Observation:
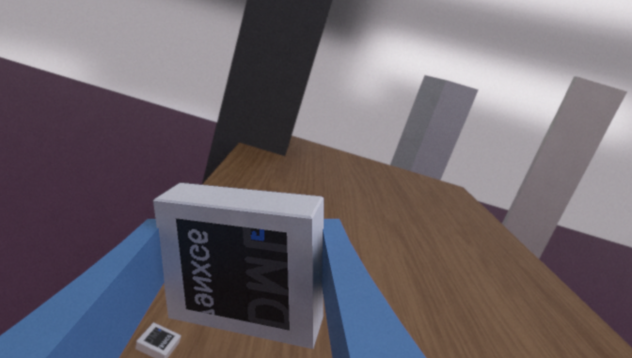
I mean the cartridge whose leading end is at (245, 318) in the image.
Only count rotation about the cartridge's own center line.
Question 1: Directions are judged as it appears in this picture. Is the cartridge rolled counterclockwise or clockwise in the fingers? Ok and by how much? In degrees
clockwise, 17°
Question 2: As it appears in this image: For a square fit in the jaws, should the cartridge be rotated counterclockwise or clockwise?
counterclockwise
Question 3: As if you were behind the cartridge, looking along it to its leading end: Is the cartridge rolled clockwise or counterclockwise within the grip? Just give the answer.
clockwise
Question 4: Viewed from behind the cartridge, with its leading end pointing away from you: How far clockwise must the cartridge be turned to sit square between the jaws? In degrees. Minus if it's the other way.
-17
